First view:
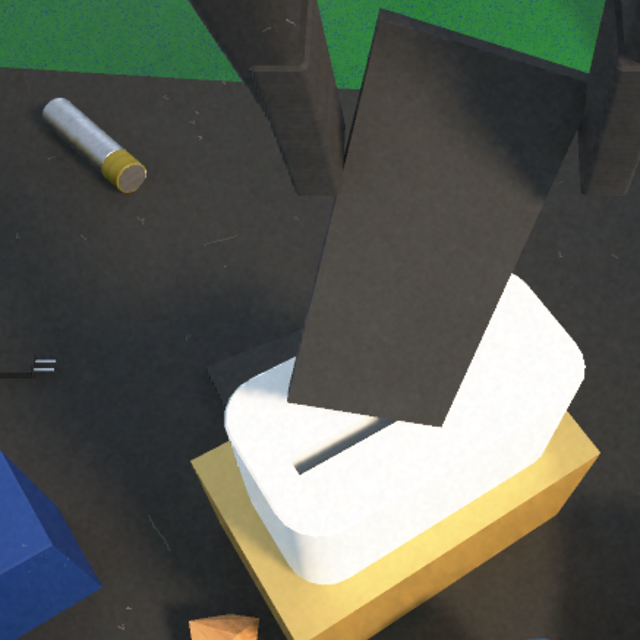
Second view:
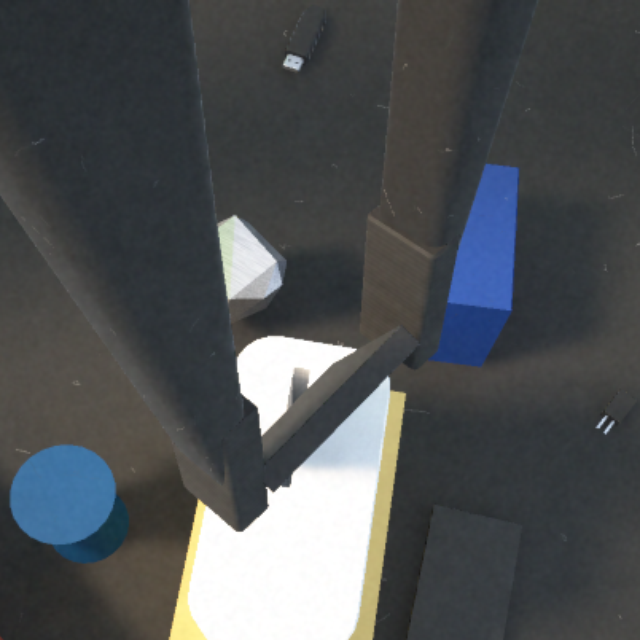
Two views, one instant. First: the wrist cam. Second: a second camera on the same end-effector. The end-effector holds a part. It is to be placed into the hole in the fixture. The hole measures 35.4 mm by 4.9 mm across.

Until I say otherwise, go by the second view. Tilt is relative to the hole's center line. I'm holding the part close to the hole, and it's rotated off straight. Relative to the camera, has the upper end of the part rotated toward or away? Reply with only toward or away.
toward

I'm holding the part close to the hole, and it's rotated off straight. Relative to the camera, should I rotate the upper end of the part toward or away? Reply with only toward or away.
away

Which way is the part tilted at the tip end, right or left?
Left

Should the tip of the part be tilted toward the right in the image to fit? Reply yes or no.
yes

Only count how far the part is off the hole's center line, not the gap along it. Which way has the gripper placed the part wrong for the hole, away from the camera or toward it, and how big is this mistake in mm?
Toward the camera, 1.2 mm.

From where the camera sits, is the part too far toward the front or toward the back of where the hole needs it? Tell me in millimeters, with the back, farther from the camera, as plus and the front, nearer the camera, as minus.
-1.2 mm

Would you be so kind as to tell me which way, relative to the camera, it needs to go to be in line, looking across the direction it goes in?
Away from the camera

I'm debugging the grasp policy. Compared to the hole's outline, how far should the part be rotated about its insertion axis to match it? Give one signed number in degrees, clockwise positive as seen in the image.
-34°

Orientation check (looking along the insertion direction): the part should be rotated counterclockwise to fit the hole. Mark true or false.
True
